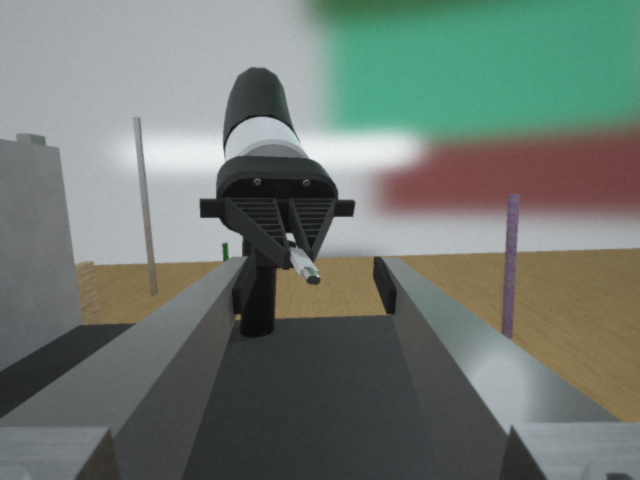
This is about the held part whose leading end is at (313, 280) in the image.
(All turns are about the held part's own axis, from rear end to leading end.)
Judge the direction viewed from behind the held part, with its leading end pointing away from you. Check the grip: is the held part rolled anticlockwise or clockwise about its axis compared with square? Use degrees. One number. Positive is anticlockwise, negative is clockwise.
11
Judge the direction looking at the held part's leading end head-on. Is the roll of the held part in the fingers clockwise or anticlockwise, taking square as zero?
clockwise
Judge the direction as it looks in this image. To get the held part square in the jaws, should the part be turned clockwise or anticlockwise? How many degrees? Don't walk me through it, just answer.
anticlockwise, 11°
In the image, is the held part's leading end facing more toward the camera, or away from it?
toward
